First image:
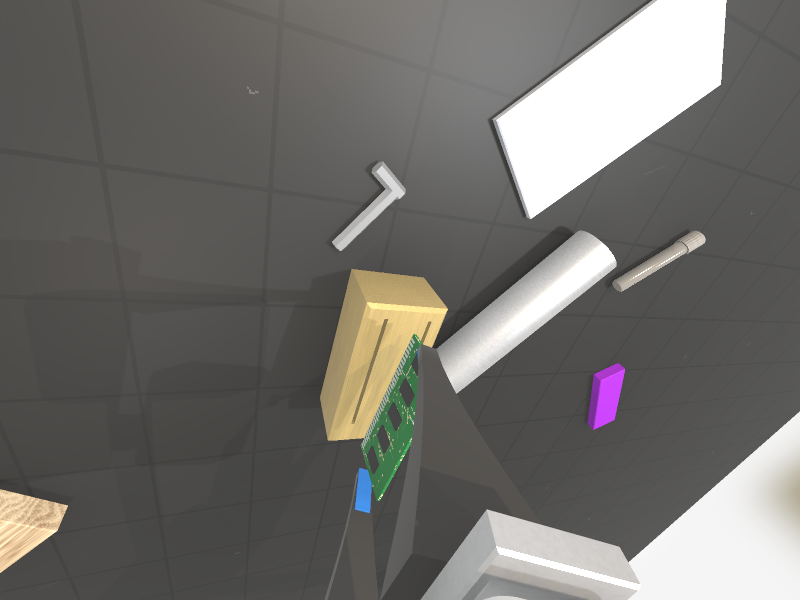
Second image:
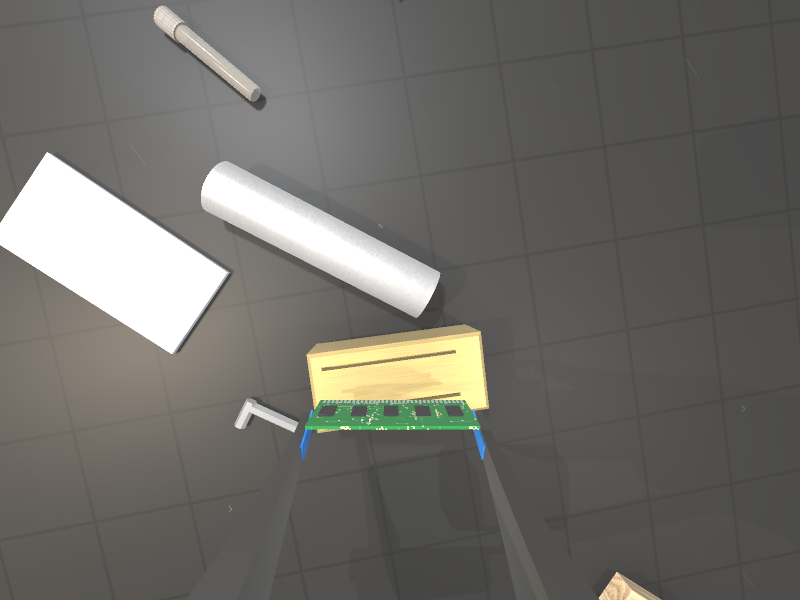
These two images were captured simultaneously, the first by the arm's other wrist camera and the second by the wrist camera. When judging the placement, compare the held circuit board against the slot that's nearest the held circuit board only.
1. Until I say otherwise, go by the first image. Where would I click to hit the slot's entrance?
(368, 376)
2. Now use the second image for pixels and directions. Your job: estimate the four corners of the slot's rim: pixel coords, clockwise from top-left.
(329, 410), (458, 392), (458, 396), (329, 414)
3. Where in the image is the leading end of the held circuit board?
(392, 401)
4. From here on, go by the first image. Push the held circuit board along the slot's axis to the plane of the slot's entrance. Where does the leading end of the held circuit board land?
(378, 374)
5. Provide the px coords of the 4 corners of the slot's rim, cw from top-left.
(383, 320), (387, 321), (354, 422), (351, 422)
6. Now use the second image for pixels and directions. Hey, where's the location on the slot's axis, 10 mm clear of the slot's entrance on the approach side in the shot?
(395, 410)
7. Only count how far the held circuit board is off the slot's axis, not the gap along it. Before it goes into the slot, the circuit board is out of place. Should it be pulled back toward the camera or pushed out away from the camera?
Pushed out
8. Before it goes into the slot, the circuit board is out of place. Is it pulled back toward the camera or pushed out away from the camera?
Pulled back
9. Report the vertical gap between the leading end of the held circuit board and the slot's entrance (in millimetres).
13.3
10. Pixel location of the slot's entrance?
(394, 403)
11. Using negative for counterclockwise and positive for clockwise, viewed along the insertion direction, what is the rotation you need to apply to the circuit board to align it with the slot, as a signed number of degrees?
-7°
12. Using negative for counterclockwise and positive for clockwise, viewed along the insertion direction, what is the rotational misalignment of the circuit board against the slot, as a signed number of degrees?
+7°
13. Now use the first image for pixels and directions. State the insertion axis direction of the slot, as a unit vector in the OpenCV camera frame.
[-0.30, -0.54, 0.79]
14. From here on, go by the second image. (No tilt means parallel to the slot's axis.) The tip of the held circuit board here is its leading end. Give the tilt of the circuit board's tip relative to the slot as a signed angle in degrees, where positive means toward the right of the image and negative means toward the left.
+3°
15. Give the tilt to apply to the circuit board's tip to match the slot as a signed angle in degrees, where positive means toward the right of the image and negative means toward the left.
-3°
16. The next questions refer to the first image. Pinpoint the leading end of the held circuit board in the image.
(386, 393)
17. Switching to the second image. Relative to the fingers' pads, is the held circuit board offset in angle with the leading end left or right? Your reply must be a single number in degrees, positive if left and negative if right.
0
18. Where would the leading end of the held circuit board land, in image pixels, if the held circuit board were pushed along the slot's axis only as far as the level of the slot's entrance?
(391, 393)
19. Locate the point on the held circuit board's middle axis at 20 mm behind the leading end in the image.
(392, 417)
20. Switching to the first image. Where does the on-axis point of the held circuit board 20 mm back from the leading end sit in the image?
(399, 425)
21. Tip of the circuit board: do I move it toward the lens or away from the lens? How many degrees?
Toward the lens, 3°
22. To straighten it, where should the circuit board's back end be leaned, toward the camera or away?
It should be leaned away from the camera.
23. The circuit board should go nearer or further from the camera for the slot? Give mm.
Nearer, 1.9 mm.
